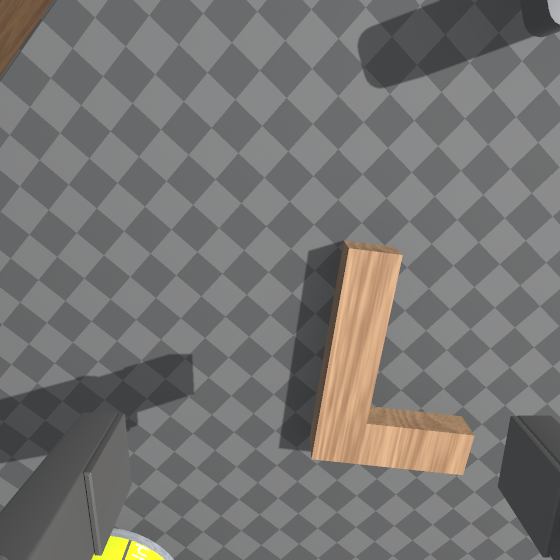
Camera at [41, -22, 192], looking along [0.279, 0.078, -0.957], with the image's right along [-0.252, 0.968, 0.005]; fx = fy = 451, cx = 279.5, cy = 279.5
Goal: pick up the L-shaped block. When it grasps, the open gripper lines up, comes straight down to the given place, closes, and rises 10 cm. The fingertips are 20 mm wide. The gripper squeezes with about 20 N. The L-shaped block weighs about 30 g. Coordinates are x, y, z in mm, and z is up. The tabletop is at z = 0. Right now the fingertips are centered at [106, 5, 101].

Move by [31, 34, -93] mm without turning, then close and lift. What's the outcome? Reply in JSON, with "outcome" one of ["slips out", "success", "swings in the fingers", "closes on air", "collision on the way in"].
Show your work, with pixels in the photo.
Open fingertips: [255, 387] and [448, 389]
Their height above the table: 7 mm
Way in: clear.
The fingers overlap it by 8 mm from their tips.
Width at the pads: 23 mm
Once gripped, the pads press on it head-on.
Weight: about 30 g
Center of mass: [371, 385], 12 mm horizontally from the middle of where it's gripped
The pads can hold that.
Answer: {"outcome": "success"}
